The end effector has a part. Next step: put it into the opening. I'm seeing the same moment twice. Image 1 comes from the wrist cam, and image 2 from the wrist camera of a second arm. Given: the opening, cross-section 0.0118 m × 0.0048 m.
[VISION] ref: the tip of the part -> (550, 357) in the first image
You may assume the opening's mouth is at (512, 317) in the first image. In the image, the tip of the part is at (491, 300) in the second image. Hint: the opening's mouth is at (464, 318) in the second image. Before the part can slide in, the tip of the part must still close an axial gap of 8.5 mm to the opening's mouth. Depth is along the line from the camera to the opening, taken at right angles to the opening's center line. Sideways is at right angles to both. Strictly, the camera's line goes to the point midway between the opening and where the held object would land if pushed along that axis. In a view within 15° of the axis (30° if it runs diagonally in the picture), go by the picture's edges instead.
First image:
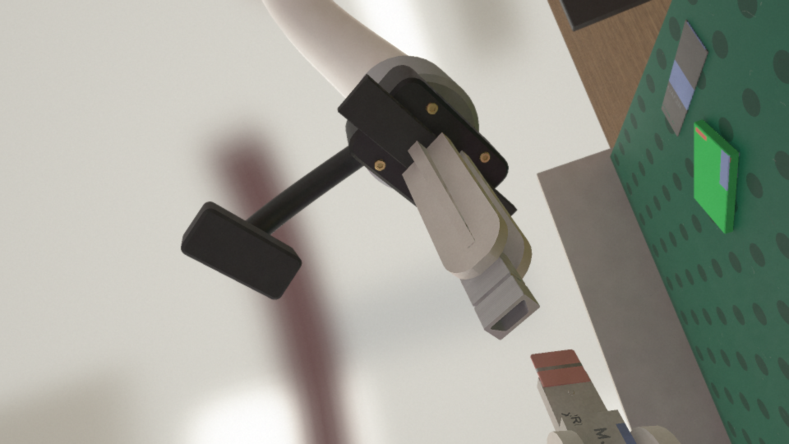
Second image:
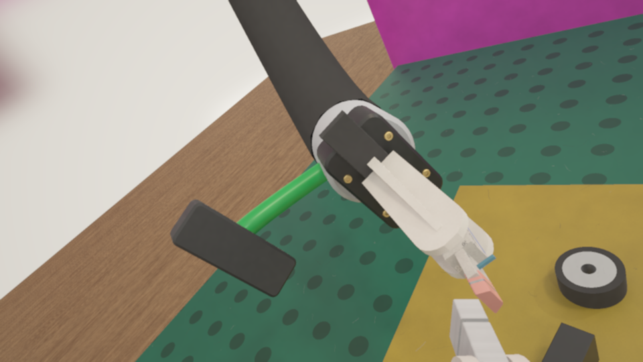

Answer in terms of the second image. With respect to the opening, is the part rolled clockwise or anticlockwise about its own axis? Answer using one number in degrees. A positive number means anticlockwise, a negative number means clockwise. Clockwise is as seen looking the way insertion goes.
-42.3
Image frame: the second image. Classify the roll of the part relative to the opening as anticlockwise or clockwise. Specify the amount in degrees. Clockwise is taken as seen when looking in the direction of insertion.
clockwise, 42.3 degrees
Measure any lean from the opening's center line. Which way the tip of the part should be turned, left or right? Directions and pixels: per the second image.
It should be turned to the left.
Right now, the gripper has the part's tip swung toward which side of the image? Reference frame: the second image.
Right
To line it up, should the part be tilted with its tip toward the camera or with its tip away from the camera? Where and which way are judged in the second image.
Tilt it 5.0° with its tip toward the camera.
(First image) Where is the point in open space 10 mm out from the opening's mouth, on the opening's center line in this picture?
(528, 346)
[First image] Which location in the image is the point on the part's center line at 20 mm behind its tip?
(584, 426)
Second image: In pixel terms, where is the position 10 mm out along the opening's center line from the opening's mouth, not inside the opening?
(455, 297)
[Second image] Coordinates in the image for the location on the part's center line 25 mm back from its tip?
(463, 253)
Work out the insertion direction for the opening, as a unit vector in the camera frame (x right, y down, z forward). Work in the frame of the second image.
[-0.06, 0.37, -0.93]
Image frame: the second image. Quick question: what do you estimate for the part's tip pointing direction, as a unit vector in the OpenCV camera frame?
[0.01, 0.43, -0.90]
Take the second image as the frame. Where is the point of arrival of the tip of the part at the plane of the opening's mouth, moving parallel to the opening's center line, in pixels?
(501, 319)
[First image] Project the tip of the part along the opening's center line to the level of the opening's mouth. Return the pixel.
(536, 333)
